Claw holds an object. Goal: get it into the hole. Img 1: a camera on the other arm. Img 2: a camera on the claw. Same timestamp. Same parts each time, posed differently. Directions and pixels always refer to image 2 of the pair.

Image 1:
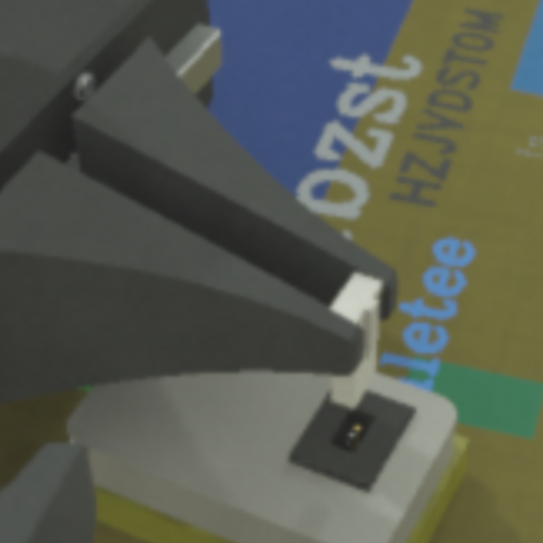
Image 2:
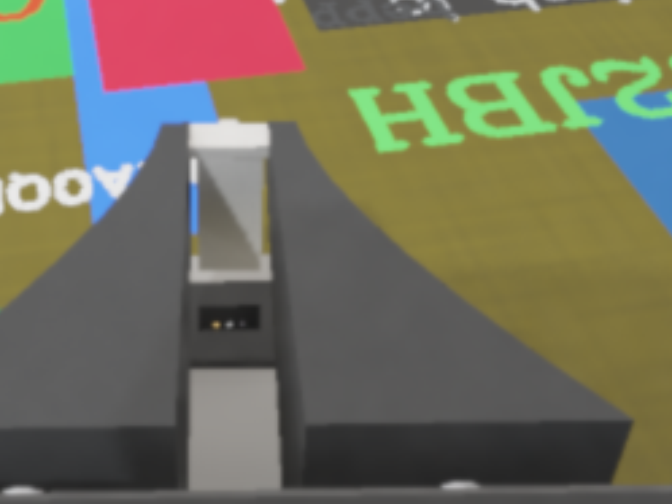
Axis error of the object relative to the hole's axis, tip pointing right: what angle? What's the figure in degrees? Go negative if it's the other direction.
0
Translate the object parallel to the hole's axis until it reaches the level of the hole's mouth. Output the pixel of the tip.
[229, 317]
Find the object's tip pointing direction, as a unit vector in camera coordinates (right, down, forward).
[0.01, 0.81, 0.59]

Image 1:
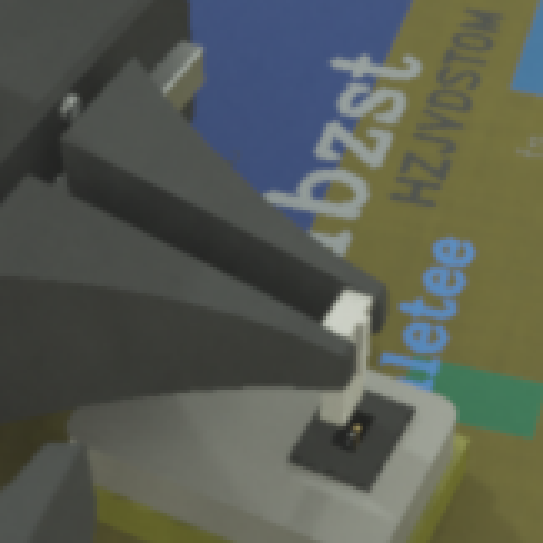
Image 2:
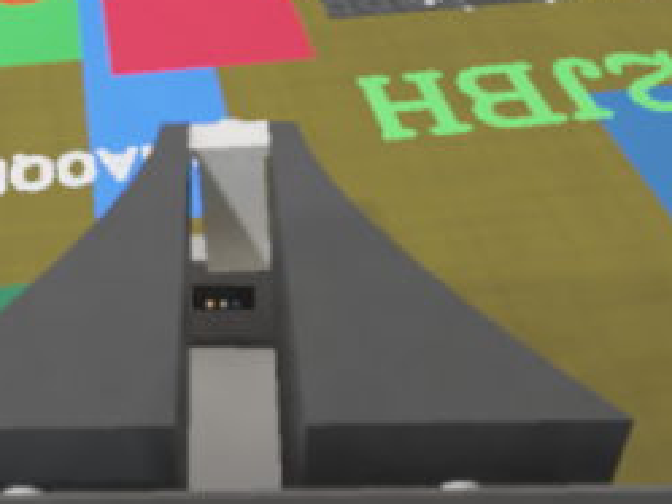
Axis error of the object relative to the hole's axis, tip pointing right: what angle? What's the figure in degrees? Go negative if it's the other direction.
3
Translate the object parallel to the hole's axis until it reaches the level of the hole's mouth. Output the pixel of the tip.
[238, 302]
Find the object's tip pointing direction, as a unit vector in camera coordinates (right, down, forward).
[0.07, 0.81, 0.58]

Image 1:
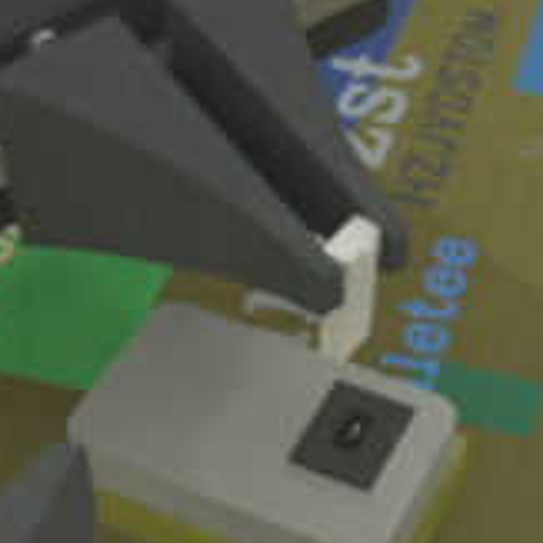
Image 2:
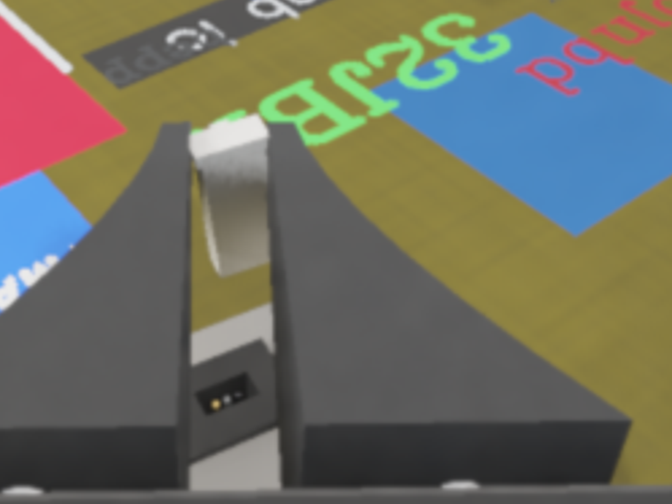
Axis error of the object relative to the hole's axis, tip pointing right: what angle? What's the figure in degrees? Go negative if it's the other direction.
4
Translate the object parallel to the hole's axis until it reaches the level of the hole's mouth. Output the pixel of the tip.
[250, 383]
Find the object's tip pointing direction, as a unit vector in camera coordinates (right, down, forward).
[0.12, 0.79, 0.60]

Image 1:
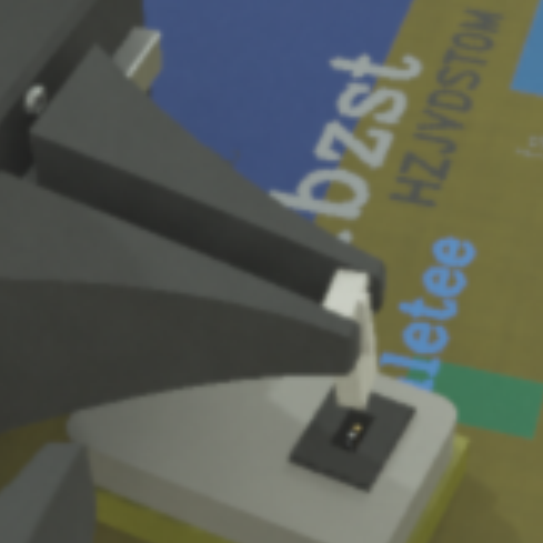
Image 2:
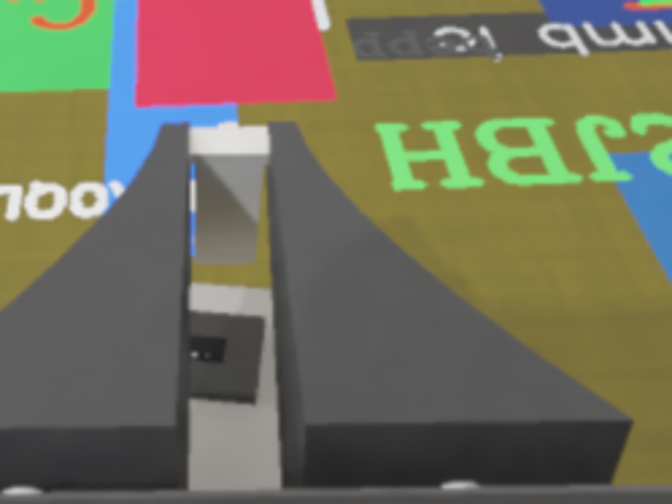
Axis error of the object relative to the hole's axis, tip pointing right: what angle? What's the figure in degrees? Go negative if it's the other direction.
-2
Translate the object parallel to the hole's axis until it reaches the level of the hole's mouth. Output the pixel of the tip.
[224, 336]
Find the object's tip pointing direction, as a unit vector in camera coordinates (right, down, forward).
[-0.03, 0.74, 0.68]

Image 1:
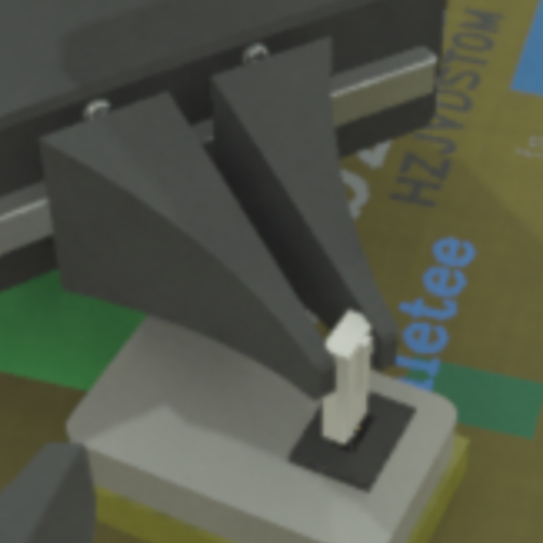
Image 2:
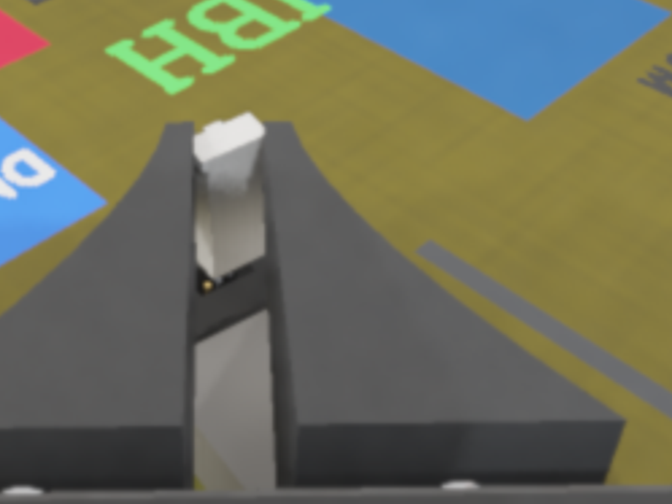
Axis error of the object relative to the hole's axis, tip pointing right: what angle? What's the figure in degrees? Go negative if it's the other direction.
2
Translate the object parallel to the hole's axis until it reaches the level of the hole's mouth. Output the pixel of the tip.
[231, 272]
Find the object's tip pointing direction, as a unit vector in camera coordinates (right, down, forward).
[0.04, 0.78, 0.62]
